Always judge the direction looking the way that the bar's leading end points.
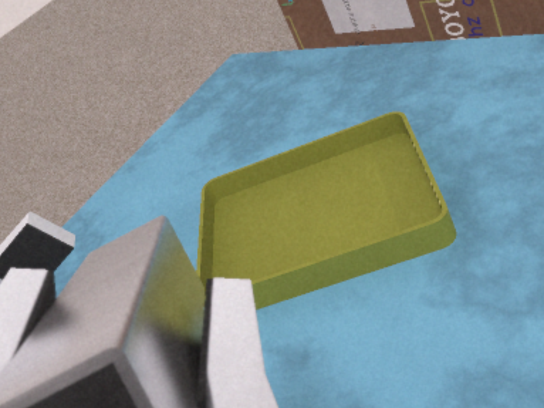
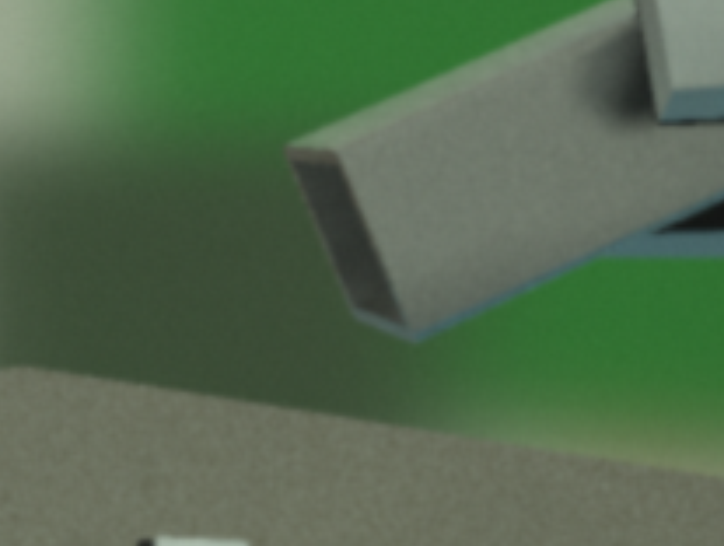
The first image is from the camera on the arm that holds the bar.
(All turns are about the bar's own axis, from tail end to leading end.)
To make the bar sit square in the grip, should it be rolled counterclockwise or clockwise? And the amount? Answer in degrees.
Clockwise, 30 deg
